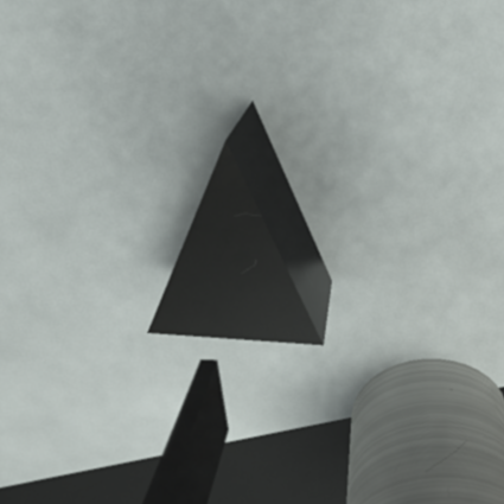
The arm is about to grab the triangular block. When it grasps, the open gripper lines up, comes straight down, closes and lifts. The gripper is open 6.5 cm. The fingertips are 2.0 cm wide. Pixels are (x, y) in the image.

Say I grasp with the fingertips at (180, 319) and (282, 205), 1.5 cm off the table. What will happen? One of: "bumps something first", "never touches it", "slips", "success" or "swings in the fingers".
bumps something first
